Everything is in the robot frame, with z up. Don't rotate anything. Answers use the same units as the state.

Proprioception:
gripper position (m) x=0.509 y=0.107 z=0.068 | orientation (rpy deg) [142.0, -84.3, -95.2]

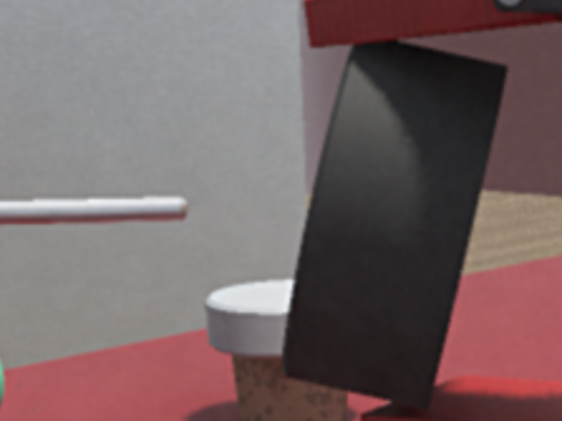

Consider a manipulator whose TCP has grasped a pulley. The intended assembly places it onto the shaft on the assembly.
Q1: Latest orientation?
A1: [142.0, -84.3, -95.2]

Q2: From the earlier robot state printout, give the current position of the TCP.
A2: x=0.509 y=0.107 z=0.068
